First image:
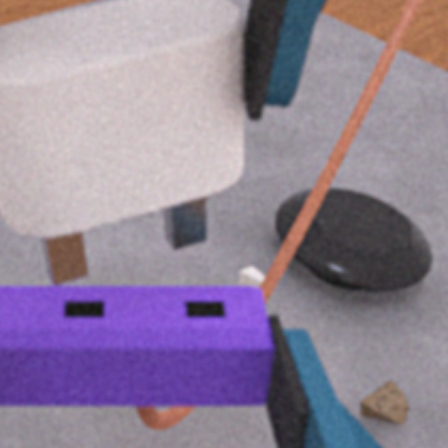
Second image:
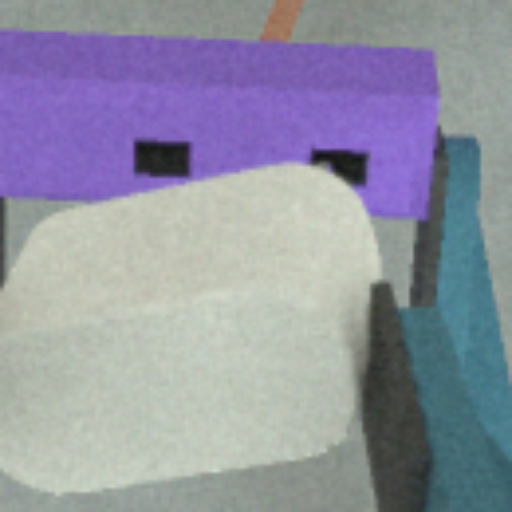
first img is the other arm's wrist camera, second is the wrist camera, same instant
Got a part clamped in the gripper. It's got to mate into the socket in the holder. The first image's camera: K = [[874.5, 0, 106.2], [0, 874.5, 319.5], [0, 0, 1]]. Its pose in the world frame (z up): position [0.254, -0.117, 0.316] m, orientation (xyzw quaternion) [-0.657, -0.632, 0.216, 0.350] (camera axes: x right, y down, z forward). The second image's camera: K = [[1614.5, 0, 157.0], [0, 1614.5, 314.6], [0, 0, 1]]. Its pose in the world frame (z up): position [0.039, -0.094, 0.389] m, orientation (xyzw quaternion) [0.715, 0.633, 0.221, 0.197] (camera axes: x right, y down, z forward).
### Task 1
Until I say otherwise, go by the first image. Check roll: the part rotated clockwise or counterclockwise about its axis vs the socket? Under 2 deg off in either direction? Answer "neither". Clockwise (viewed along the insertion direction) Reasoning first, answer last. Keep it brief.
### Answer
Across its leading end, its midline runs from (50, 281) to (202, 237)
Matched to the socket, that would run from (47, 265) to (209, 252)
So it's rolled about 19° counterclockwise
So: counterclockwise
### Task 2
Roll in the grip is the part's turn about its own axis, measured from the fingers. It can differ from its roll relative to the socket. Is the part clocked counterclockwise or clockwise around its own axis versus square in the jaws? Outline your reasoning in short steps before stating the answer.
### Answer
Across its leading end, its midline runs from (50, 281) to (202, 237)
Square in the fingers, that would run from (47, 265) to (209, 252)
So it's rolled about 19° counterclockwise
So: counterclockwise
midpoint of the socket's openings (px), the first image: (144, 309)
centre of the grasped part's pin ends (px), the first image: (127, 258)
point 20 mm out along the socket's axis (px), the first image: (148, 216)
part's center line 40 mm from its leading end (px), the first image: (105, 37)
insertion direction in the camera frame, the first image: [0.00, 0.77, 0.64]
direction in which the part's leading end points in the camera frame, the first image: [0.10, 0.75, 0.65]
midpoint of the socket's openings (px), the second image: (250, 163)
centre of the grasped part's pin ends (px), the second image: (219, 199)
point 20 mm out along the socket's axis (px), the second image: (242, 242)
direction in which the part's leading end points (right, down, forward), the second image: [0.19, -0.53, 0.82]
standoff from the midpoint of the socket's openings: 10.9 mm
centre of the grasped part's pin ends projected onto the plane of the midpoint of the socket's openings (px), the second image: (224, 158)
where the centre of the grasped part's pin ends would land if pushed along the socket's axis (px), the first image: (127, 307)
